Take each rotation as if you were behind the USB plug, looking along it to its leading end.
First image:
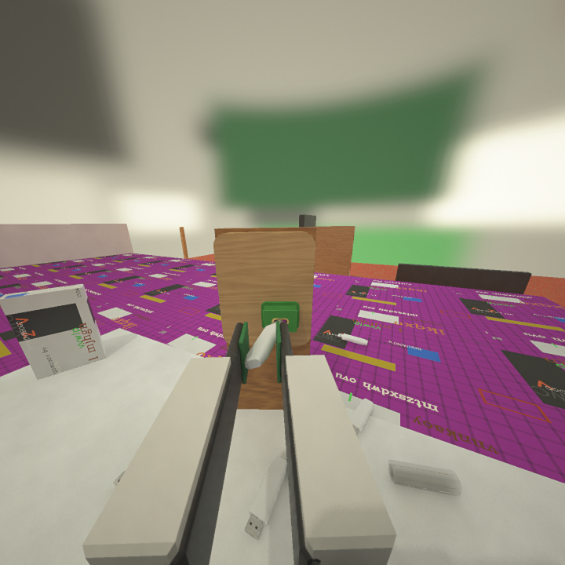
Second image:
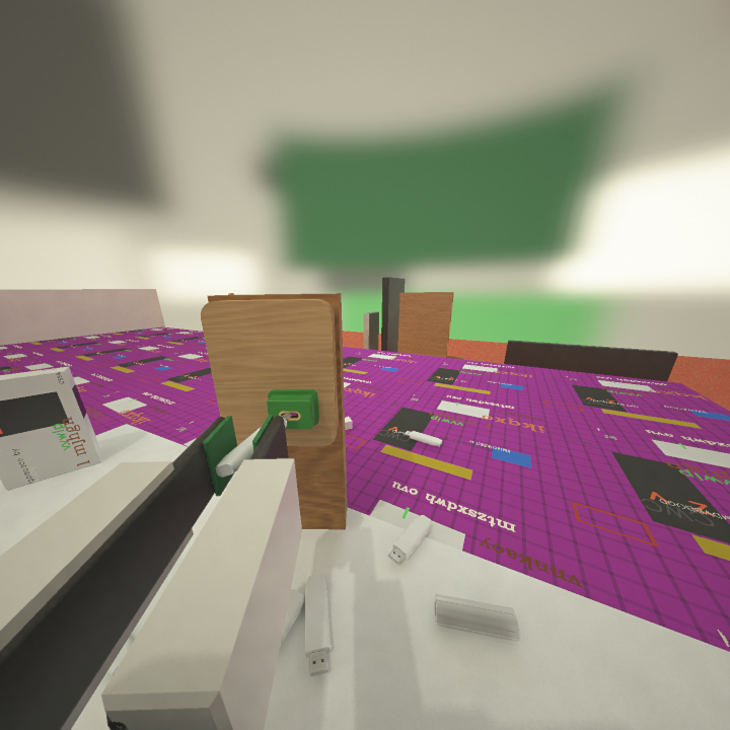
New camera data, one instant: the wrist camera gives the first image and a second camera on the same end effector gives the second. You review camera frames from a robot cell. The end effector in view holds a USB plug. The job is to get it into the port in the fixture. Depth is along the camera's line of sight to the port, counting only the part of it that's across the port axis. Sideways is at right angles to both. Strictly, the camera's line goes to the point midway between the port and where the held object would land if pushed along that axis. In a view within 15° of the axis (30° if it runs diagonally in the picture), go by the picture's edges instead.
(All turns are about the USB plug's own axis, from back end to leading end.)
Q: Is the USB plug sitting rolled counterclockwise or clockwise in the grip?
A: Counterclockwise

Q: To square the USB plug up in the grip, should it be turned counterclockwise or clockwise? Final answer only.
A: Clockwise
